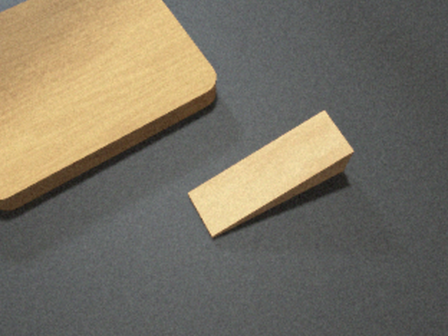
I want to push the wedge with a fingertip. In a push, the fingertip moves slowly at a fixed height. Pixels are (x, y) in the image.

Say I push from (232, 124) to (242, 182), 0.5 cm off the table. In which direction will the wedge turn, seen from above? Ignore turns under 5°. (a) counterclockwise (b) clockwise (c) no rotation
a
